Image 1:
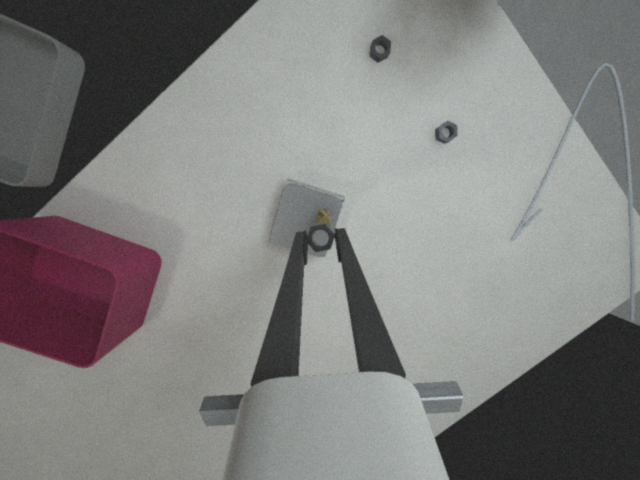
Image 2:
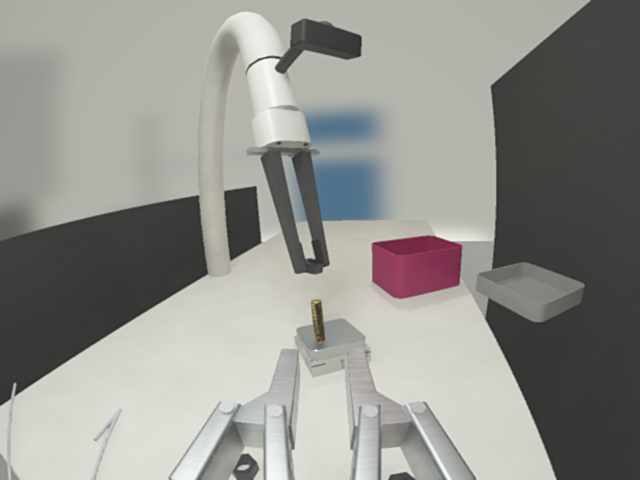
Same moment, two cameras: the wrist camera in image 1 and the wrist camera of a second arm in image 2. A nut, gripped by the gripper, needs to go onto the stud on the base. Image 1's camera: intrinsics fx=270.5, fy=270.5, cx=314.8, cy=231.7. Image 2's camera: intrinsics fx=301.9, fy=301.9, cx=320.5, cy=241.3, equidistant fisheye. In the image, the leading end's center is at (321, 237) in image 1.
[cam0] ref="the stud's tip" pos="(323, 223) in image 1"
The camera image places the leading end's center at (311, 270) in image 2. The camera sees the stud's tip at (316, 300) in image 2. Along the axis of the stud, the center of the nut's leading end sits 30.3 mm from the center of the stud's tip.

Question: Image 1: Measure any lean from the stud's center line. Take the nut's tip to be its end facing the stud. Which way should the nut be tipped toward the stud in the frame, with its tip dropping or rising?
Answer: rising
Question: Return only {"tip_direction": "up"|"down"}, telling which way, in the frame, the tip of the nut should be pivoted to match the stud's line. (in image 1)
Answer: {"tip_direction": "up"}
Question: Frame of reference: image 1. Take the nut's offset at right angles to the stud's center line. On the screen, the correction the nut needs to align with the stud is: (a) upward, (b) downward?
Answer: (a) upward
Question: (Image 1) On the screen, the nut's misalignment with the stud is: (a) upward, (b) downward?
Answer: (b) downward
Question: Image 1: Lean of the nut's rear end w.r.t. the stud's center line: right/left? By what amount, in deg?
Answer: 7 degrees left
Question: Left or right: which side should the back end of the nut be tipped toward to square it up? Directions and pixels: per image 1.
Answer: Right
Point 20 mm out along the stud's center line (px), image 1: (323, 228)
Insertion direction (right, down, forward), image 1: [0.02, -0.23, 0.97]
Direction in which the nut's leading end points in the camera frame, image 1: [0.14, -0.02, 0.99]
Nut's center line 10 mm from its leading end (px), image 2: (313, 261)
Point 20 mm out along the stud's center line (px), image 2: (314, 281)
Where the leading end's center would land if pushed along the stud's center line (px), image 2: (314, 299)
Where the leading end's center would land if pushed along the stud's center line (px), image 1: (321, 228)
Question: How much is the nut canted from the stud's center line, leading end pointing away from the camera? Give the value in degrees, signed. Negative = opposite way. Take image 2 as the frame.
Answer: +6
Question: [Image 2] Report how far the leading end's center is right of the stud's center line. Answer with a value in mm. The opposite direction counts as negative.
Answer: -1
